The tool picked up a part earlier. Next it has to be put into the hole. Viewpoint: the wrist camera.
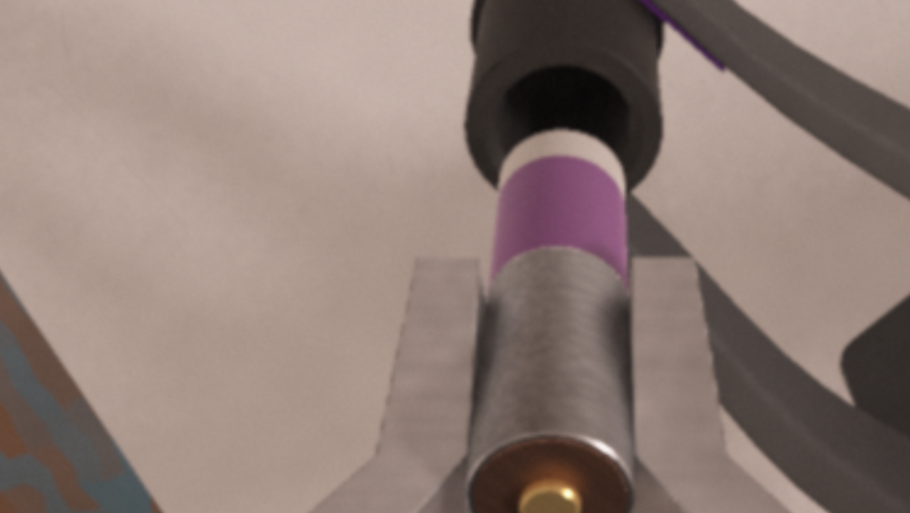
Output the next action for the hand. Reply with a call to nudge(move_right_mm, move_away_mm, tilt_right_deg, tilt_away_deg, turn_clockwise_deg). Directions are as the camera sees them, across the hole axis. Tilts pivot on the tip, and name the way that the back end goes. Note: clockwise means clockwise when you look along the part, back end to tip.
nudge(0.0, 0.0, 0, 0, 0)
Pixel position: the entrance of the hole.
(563, 132)
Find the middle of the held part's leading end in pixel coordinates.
(561, 183)
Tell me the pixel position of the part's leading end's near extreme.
(563, 129)
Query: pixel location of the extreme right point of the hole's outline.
(632, 134)
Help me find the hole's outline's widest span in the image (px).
138 px
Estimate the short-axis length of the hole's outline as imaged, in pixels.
120 px
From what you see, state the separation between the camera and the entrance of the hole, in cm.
16.8 cm
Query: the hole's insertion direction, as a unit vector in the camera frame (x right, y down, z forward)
[-0.01, -0.49, 0.87]
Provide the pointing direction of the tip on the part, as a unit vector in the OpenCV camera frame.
[-0.01, -0.49, 0.87]
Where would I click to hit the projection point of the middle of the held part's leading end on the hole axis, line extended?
(561, 183)
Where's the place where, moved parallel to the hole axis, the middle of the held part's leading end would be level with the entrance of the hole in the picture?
(563, 132)
